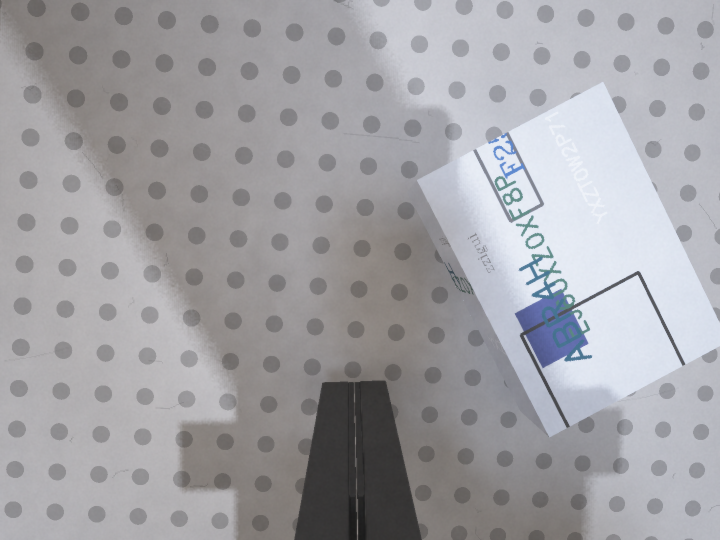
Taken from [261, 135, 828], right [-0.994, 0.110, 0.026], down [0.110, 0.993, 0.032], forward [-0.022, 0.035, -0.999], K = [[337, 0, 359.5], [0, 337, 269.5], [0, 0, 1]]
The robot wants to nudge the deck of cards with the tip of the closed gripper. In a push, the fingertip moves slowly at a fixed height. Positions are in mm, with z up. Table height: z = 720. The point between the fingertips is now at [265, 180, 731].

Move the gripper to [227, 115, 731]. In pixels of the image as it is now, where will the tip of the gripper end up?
[461, 177]

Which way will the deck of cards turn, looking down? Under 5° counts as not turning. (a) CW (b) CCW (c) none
a
